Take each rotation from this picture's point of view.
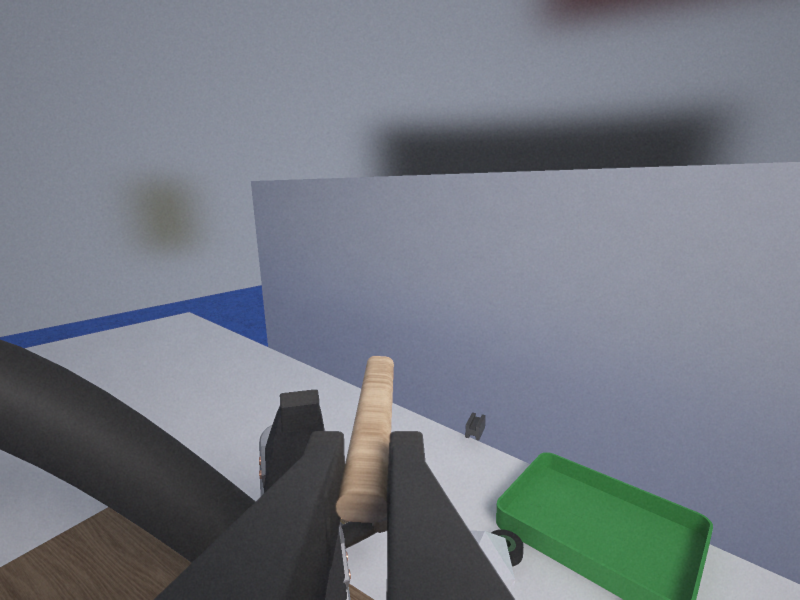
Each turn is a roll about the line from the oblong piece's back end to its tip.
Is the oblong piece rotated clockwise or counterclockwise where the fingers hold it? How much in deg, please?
clockwise, 4°
